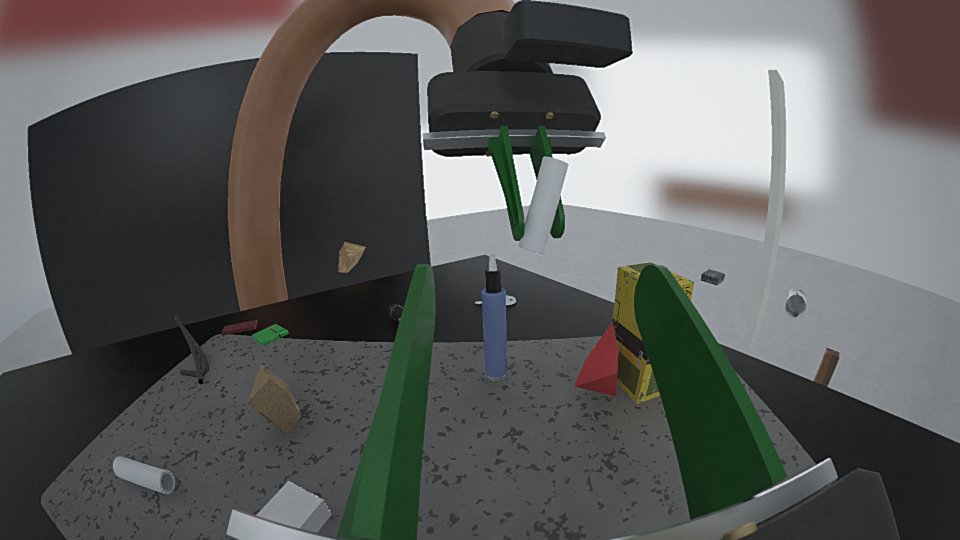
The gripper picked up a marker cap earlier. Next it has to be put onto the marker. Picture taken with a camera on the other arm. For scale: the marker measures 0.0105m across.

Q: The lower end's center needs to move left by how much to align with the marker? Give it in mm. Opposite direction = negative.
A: 22.3
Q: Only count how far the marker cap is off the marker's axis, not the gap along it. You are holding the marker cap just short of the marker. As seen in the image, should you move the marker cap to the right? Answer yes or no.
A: No
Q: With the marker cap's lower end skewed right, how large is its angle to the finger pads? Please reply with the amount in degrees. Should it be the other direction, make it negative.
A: -18.5
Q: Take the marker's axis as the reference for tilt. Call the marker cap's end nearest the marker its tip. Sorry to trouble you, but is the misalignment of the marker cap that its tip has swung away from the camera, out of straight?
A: No
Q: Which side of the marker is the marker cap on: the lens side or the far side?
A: the lens side
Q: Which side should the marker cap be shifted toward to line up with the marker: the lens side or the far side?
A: the far side
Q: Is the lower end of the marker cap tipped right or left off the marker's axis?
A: left
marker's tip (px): (492, 255)
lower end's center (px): (530, 249)
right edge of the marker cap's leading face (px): (543, 253)
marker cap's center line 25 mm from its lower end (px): (543, 205)
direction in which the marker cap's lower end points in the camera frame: [-0.26, 0.95, 0.19]
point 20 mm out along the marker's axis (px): (491, 223)
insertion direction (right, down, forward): [0.05, 0.95, 0.31]
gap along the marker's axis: 8.9 mm
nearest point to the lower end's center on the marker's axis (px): (491, 241)
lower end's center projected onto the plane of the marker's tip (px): (531, 265)
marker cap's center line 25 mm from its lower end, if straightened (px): (530, 203)
